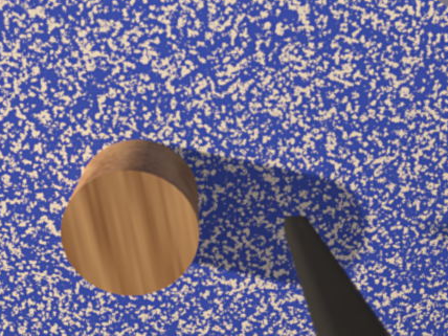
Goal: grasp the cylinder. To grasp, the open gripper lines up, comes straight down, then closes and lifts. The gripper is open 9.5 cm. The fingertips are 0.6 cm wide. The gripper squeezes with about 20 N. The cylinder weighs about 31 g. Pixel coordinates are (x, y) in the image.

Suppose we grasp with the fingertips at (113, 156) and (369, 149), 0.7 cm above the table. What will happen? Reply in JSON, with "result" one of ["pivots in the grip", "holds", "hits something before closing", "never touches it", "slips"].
{"result": "hits something before closing"}
